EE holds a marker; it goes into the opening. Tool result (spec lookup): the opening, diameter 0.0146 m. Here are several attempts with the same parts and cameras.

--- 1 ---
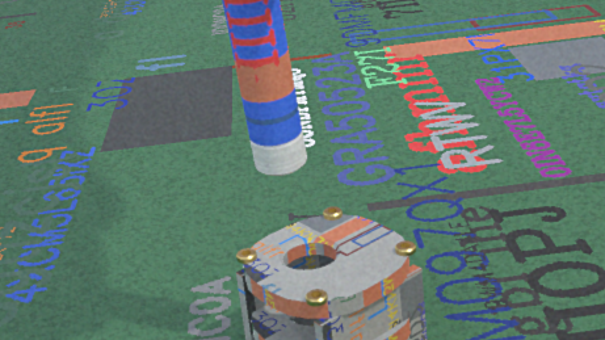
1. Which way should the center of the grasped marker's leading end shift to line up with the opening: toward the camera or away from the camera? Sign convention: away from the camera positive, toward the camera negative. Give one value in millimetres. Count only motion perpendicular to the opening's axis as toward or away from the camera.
-6
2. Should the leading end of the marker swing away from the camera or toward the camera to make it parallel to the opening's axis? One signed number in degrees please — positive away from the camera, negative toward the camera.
-5
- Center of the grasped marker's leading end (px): [281, 164]
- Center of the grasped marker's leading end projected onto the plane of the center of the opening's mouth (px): [291, 244]
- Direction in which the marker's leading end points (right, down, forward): [0.15, 0.90, 0.40]

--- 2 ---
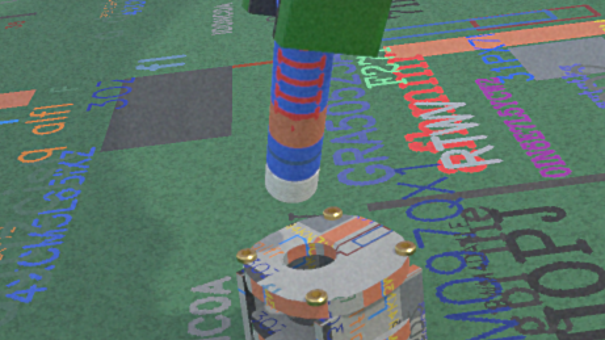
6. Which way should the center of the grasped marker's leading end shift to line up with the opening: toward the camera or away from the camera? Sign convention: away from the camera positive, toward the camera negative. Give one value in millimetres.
-3
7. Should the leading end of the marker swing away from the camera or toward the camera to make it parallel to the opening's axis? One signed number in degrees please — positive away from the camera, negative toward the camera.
-25
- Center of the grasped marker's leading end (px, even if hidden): [291, 184]
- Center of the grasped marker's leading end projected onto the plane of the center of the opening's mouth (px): [298, 248]
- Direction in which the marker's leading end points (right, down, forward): [-0.07, 0.74, 0.67]

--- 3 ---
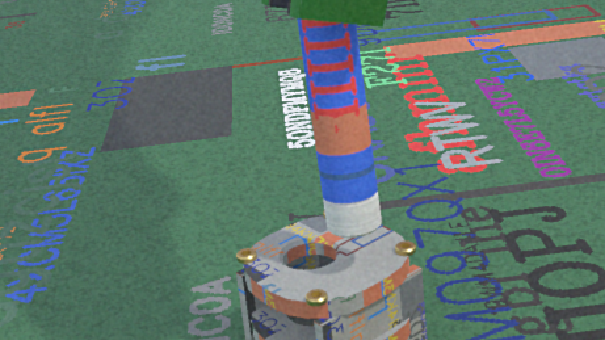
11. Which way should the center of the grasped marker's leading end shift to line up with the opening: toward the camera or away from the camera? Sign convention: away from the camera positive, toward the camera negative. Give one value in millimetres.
10
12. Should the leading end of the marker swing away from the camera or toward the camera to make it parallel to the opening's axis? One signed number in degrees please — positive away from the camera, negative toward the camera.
6
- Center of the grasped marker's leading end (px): [354, 227]
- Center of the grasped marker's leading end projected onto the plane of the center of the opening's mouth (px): [358, 267]
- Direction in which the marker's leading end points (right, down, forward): [0.14, 0.96, 0.22]

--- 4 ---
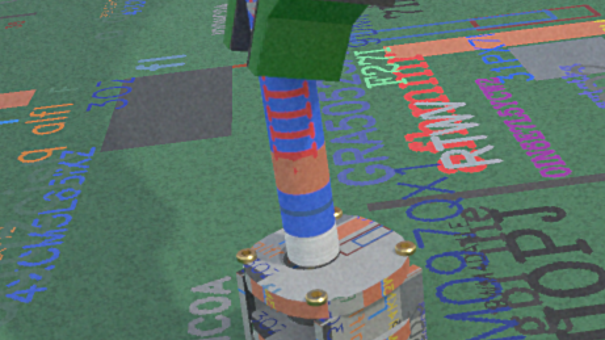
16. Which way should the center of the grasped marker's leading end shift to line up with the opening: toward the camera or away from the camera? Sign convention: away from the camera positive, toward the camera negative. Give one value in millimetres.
2
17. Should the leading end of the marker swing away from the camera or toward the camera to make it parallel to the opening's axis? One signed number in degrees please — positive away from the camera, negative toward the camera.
-2
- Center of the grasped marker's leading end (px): [314, 254]
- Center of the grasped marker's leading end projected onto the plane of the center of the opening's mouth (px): [314, 255]
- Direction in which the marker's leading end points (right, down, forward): [0.13, 0.93, 0.35]

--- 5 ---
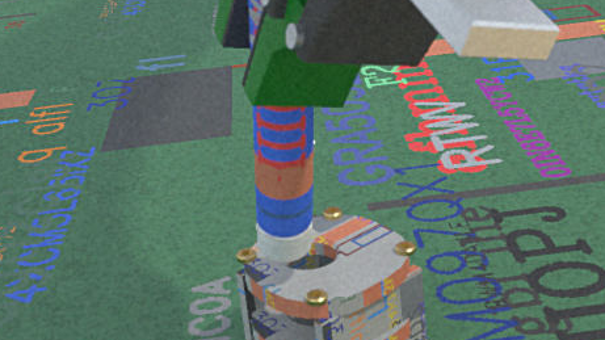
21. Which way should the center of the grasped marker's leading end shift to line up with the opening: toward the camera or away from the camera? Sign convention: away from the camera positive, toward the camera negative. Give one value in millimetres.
11
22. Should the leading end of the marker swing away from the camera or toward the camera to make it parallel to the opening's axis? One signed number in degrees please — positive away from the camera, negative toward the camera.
-17
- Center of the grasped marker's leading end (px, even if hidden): [284, 243]
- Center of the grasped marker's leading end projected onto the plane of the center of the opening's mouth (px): [289, 277]
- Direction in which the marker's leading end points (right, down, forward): [-0.01, 0.81, 0.58]
